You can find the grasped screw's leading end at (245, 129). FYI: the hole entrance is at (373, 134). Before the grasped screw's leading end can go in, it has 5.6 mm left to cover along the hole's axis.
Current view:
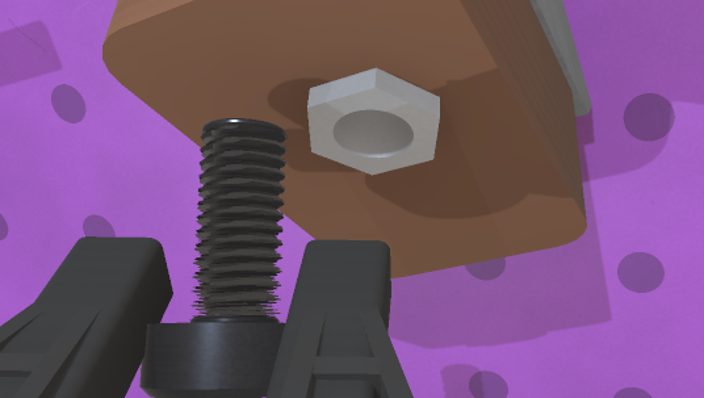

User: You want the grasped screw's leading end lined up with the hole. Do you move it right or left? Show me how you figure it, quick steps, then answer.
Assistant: Tip at (245, 129), hole at (373, 134)
Gap along the axis ≈ 5.6 mm
Pushed straight in, it lands at (250, 98)
Its miss has a component of 126.0 px left
Scale that way ≈ 6.75 px/mm
Offset = 126.0 / 6.75 = 18.7 mm
So: Right

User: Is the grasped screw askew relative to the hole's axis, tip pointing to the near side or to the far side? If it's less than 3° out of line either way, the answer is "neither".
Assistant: Near side

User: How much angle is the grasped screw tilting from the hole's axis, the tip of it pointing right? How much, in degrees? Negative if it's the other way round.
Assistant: -5

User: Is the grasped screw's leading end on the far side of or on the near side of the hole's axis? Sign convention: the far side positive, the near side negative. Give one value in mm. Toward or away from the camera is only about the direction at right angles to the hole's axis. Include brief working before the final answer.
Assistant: Tip at (245, 129), hole at (373, 134)
Gap along the axis ≈ 5.6 mm
Pushed straight in, it lands at (250, 98)
Its miss has a component of 18.7 px to the near side
Scale that way ≈ 4.02 px/mm
Offset = 18.7 / 4.02 = 4.7 mm
So: -4.7

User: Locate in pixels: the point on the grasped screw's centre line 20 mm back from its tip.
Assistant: (238, 270)

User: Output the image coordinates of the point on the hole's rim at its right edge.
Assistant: (412, 140)

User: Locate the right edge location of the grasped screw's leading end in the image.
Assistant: (286, 131)

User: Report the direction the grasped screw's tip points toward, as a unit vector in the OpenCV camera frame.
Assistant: [-0.01, -0.98, 0.20]
